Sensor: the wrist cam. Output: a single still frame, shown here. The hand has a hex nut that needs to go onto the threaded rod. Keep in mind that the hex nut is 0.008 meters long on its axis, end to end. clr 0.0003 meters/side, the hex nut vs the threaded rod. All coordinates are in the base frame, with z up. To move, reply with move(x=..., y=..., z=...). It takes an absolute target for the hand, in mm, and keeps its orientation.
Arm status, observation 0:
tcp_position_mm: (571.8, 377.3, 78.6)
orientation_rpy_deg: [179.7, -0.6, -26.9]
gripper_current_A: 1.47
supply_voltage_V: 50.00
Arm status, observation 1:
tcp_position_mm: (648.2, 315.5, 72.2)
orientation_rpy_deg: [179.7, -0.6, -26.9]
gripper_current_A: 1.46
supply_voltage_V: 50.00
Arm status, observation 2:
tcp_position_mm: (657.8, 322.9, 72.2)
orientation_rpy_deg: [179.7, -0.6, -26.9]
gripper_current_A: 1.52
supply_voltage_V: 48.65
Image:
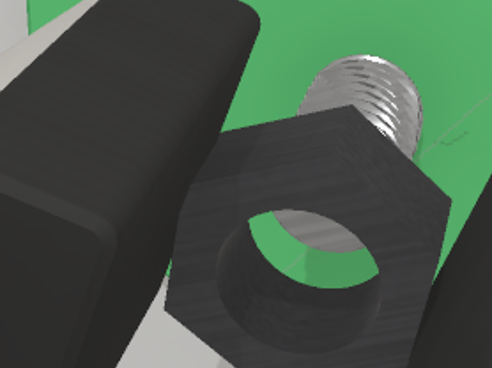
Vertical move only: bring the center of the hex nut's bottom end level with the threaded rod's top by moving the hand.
move(x=657.8, y=322.9, z=68.2)
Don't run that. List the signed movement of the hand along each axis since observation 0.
(86.0, -54.4, -6.4)
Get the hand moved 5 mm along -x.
move(x=652.8, y=322.9, z=72.2)
